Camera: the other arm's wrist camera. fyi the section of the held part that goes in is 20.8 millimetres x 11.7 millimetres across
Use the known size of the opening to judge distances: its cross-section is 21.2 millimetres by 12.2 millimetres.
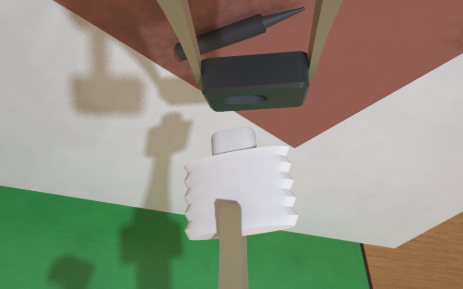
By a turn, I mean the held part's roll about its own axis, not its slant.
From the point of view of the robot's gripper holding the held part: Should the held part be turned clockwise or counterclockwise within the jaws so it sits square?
clockwise

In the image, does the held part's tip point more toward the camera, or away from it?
away

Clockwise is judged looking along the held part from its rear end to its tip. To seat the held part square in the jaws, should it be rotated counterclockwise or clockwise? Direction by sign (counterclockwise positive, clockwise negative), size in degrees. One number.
-11

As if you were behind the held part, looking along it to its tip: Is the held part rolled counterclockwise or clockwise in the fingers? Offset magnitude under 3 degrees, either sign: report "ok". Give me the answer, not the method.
counterclockwise
